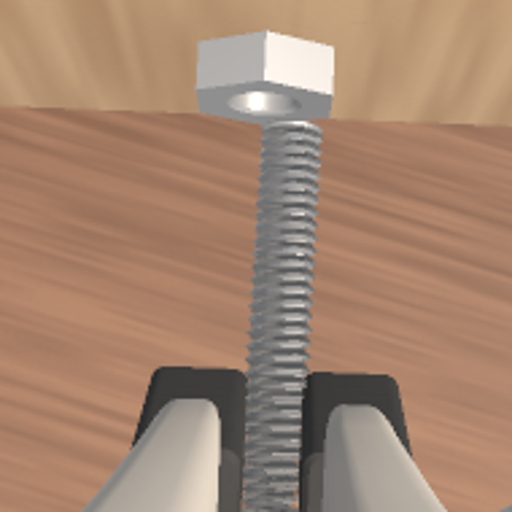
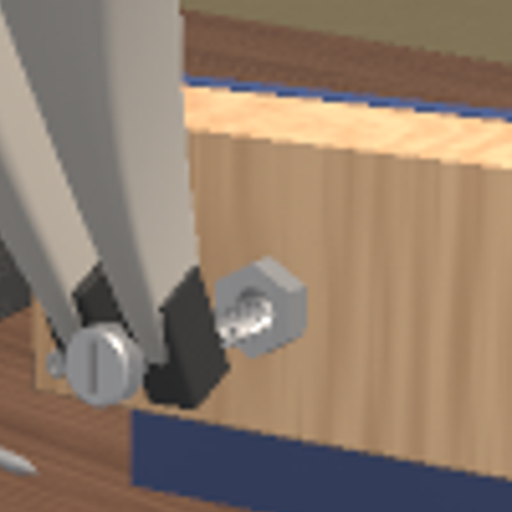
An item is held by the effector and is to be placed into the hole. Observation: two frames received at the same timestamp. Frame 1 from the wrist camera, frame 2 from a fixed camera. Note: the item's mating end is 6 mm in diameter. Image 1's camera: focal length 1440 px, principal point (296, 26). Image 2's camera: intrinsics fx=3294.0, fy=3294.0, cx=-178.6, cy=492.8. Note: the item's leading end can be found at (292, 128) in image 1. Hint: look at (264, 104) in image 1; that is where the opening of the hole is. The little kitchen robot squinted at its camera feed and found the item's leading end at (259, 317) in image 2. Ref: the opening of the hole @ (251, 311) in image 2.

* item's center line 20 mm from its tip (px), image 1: (279, 340)
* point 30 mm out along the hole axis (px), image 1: (249, 428)
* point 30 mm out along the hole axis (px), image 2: (134, 354)
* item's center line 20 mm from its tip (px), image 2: (179, 341)
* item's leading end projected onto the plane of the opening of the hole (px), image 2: (267, 314)
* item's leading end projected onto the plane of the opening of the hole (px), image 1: (293, 105)
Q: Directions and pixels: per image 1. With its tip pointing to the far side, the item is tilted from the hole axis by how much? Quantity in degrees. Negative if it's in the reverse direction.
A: 2
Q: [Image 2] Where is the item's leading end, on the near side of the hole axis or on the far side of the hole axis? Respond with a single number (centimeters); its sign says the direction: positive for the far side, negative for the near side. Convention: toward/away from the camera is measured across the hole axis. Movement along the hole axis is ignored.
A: -0.24
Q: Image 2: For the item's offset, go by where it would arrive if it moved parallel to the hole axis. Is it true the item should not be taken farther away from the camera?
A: No
